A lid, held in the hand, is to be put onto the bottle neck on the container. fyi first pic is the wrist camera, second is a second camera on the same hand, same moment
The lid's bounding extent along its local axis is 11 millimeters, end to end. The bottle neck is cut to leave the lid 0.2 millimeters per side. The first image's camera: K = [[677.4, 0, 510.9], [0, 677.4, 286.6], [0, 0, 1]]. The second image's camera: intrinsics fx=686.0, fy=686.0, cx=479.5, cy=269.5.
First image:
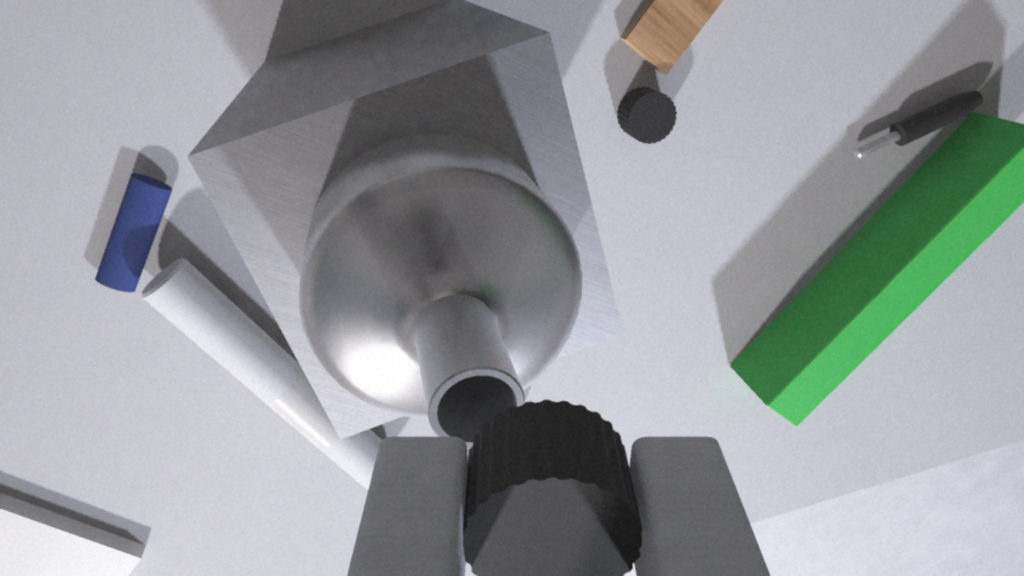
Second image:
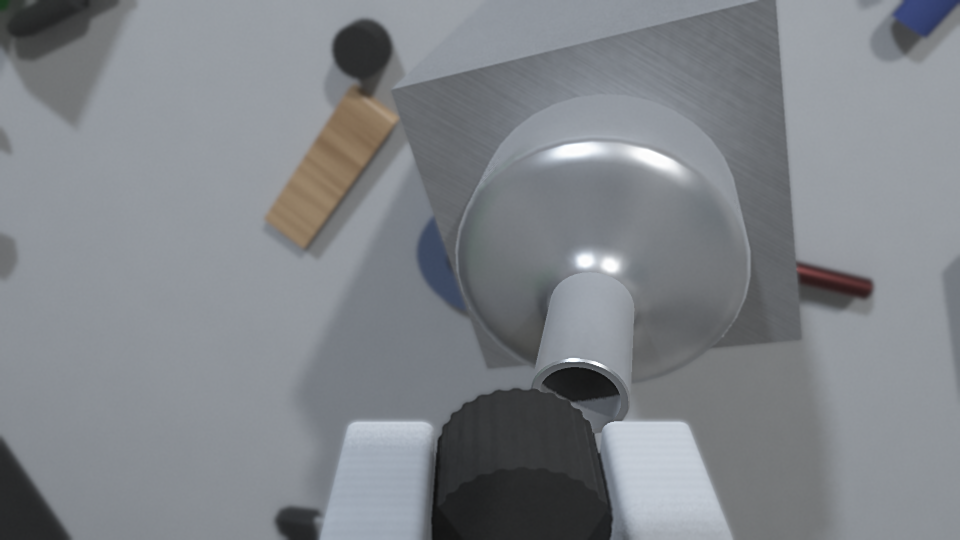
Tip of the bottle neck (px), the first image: (477, 409)
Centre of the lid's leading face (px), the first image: (546, 462)
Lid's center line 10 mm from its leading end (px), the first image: (551, 534)
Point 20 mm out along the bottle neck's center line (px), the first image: (512, 531)
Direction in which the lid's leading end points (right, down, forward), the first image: [0.00, -0.48, 0.88]
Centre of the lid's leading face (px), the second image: (516, 450)
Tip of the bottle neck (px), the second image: (579, 399)
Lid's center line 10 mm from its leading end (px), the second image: (520, 523)
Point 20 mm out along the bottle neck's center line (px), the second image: (560, 537)
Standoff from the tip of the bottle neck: 10 mm
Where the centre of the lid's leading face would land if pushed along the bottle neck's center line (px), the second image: (530, 388)
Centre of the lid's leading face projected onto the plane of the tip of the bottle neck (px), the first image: (525, 407)
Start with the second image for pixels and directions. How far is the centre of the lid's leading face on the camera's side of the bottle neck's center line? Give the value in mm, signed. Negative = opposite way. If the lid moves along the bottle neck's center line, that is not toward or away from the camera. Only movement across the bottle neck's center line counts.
0
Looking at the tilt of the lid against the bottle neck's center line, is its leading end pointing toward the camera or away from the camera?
Away
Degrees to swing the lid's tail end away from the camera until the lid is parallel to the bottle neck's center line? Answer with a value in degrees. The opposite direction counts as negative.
4
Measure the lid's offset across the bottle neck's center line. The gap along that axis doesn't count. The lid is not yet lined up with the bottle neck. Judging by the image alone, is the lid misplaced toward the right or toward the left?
Toward the left
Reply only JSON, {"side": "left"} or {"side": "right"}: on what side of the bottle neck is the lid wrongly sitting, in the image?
{"side": "left"}
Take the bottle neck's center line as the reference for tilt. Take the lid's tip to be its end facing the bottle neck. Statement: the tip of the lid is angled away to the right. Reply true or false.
false
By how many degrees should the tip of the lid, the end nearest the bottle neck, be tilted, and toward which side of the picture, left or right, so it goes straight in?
12° to the right
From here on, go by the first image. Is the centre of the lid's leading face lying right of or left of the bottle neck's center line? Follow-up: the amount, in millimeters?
6 mm right
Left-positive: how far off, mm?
-6 mm
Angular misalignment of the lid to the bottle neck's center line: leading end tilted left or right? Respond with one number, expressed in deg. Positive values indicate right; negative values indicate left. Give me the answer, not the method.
12
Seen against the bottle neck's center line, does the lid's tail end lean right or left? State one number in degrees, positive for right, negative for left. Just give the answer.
-12
